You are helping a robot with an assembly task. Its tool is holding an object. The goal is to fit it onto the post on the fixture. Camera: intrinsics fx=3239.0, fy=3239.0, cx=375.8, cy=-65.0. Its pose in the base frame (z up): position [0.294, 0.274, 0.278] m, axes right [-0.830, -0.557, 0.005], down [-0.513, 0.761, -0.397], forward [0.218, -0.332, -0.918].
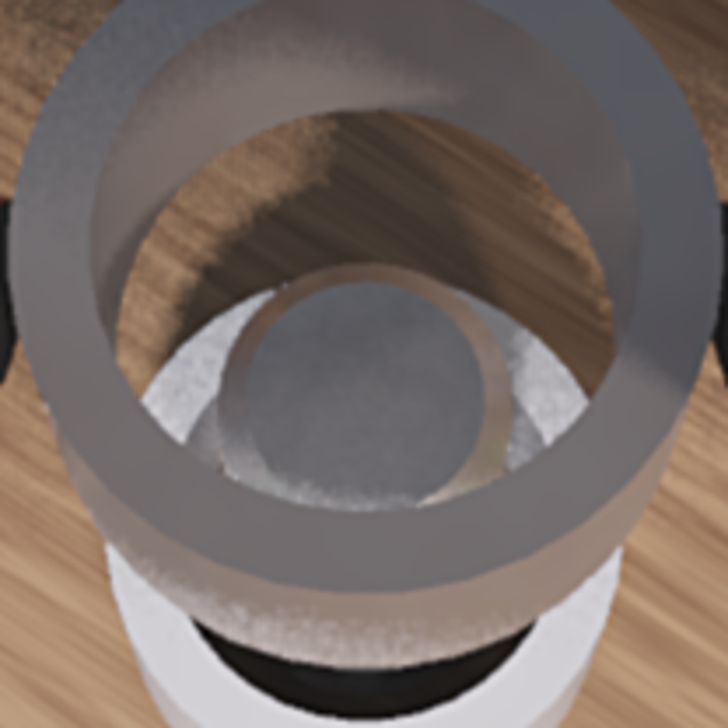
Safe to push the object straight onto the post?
Yes. It's lined up and straight, so push it straight on.
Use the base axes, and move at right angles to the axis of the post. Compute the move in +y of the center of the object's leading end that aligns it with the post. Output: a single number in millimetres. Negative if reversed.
-1
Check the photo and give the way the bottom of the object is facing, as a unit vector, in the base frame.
[0.00, -0.01, -1.00]
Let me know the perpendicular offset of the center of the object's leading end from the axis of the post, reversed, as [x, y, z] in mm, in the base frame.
[0.9, -1.3, 0.0]
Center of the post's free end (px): [365, 397]
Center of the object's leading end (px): [366, 343]
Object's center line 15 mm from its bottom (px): [365, 272]
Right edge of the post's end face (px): [485, 398]
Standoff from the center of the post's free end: 18 mm
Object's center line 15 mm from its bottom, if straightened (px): [366, 270]
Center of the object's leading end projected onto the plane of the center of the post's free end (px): [365, 419]
